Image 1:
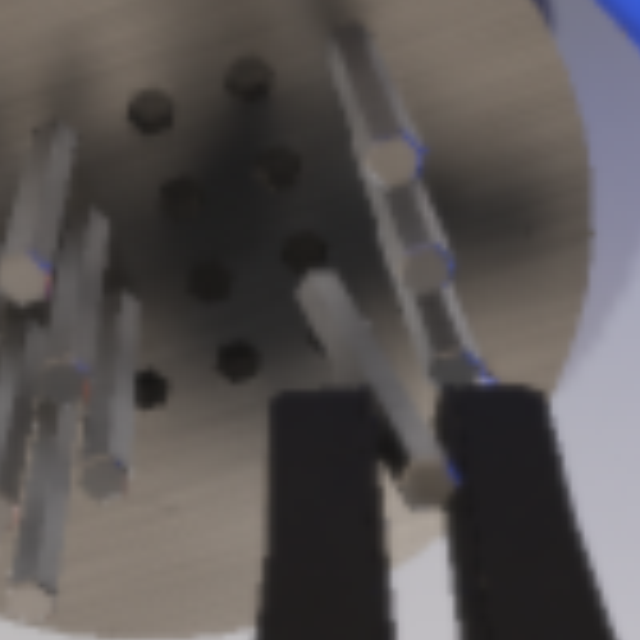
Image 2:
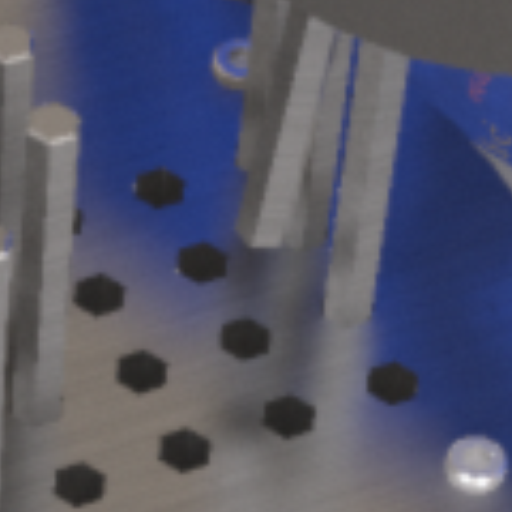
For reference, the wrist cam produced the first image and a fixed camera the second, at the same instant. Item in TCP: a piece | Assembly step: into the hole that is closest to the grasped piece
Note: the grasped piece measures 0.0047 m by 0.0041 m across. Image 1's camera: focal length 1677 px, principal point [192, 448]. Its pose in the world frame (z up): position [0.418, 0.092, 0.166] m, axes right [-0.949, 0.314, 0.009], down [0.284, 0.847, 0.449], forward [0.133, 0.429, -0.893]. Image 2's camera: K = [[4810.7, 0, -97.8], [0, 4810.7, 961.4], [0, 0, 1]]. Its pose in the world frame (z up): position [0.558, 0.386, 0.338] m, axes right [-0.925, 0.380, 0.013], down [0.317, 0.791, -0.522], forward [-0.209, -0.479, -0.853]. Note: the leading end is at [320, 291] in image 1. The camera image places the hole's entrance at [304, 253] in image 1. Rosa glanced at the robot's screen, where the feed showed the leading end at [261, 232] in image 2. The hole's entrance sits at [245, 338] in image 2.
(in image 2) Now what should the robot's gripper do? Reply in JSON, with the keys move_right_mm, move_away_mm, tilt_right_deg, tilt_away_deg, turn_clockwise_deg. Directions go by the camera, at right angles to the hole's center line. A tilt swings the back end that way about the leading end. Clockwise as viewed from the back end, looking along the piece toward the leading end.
{"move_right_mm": -0.3, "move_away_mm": -1.1, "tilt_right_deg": -5, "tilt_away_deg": -4, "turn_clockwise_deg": -17}
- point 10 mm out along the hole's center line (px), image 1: [311, 289]
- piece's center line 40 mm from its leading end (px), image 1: [421, 471]
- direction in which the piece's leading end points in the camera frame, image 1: [-0.11, -0.41, 0.91]
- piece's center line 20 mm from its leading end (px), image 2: [303, 65]
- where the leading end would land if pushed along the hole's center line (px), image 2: [250, 329]
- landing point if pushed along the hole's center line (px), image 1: [310, 243]
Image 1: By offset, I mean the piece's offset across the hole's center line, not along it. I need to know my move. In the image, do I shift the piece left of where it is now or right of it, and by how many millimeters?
Left of it, 0.8 mm
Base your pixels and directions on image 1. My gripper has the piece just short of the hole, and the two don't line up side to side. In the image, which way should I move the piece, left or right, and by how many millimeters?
Left, 0.8 mm
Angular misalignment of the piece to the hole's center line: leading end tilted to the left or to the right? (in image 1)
left
